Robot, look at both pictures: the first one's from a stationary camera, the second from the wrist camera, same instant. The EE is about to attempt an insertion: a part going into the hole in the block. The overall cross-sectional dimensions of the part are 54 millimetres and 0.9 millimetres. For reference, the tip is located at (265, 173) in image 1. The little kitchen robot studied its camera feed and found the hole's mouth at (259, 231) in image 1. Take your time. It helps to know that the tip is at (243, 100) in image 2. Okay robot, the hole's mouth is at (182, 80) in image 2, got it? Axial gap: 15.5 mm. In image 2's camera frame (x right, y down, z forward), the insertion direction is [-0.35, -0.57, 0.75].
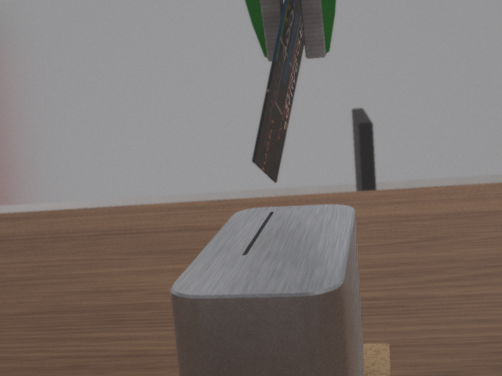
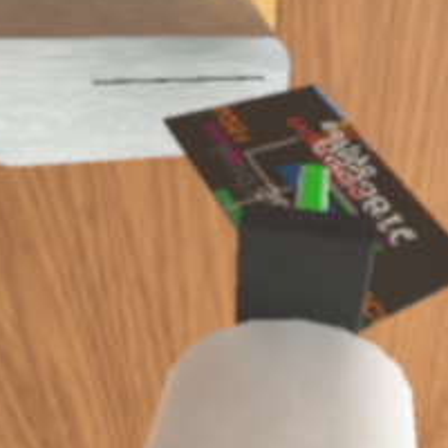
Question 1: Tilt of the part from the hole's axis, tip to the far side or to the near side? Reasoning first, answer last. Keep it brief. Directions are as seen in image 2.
Tip at (243, 100)
50 mm back along its center line: (330, 209)
If it were straight, that would be at (284, 188)
The difference has a component of 45.4 px to the far side
At about 2.9 px/mm, that's 45.4 / 2.9 = 15.7 mm
Its tail end leans asin(15.7 / 50) = 18° that way, so its tip points to the near side
=> near side
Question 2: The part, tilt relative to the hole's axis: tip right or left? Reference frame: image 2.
left
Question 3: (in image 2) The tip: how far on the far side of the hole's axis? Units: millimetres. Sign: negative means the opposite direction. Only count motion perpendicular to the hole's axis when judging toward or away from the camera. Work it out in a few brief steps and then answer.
Image 2: tip at (243, 100), hole at (182, 80)
Image 1: tip at (265, 173), hole at (259, 231)
Let g be the gap along the axis, d the offset away from image 2's camera, and s the offset to the right in image 2
s ≈ 15.5 mm
In image 2 it looks 11.0 mm out along the axis: 0.43 g + 0.9 d - 0.07 s = 11.0
In image 1 it looks 18.9 mm out along the axis: 0.97 g + 0.04 d + 0.23 s = 18.9
Solving: g = 15.6 mm, d = 6.0 mm
=> +6.0
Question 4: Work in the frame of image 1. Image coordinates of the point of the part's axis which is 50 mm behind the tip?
(294, 28)
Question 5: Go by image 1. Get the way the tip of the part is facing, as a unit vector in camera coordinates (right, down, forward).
[-0.20, 0.98, -0.08]
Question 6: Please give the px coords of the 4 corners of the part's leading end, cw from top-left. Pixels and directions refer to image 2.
(166, 117), (311, 84), (310, 86), (166, 119)
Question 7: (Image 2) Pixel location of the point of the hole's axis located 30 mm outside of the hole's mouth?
(196, 124)
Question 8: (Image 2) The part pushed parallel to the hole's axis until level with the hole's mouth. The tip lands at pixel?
(233, 79)
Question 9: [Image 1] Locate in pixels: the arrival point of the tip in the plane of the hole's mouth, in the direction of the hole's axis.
(269, 218)
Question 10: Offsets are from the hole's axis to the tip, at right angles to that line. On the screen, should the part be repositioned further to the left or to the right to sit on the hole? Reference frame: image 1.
It should be repositioned further to the left.
